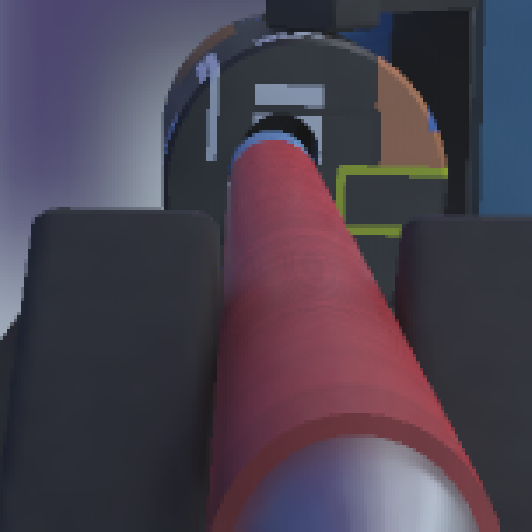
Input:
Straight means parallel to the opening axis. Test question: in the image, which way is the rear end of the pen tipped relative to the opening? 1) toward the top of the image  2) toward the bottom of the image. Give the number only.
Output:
1

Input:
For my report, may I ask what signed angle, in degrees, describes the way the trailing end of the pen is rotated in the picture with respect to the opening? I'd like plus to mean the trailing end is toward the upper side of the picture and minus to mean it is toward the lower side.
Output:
+3°

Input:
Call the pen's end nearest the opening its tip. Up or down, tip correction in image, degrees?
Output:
Up 3°

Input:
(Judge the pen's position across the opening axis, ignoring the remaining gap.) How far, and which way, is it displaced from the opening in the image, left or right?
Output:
3.2 mm left

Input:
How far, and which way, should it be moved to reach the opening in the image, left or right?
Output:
3.2 mm right

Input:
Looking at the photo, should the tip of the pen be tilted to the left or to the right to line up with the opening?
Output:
To the left.

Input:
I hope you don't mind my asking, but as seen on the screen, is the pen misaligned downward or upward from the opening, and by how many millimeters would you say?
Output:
Upward, 1.7 mm

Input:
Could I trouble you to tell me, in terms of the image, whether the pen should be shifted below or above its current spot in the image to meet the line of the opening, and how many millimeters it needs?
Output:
Below, 1.7 mm
